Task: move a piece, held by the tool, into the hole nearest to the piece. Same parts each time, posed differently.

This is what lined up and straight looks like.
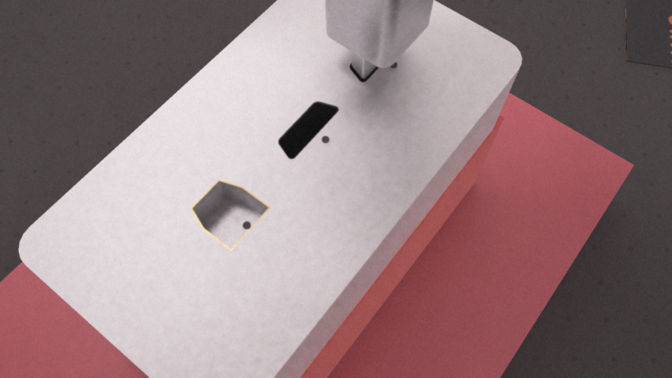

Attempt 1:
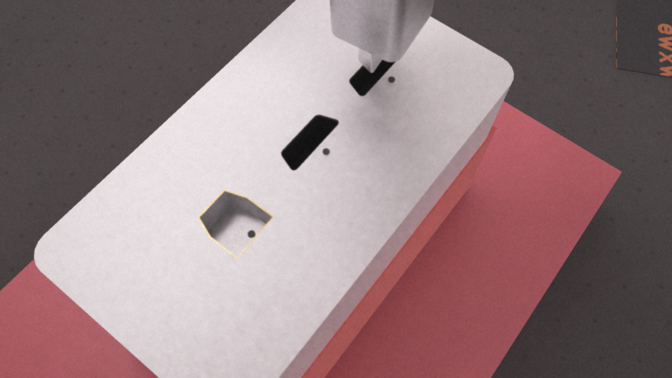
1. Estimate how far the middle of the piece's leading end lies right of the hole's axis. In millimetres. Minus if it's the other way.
1.0
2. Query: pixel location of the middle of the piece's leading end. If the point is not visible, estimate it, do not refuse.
[380, 46]
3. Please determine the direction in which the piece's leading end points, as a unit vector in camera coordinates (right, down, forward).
[0.02, 0.40, 0.92]

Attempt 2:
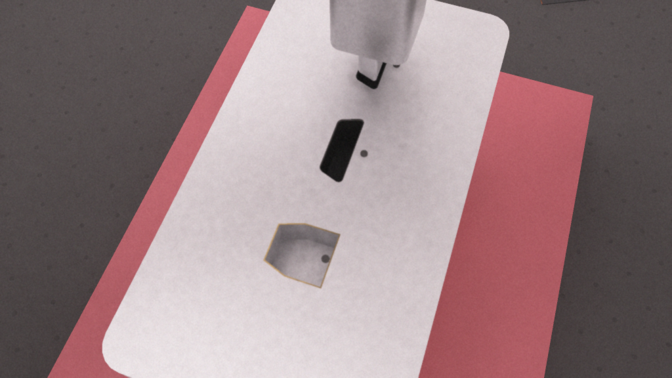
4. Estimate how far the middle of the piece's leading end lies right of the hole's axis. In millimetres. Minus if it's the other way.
0.0
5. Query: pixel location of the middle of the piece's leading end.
[375, 54]
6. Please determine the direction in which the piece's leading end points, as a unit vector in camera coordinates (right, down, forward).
[0.00, 0.44, 0.90]
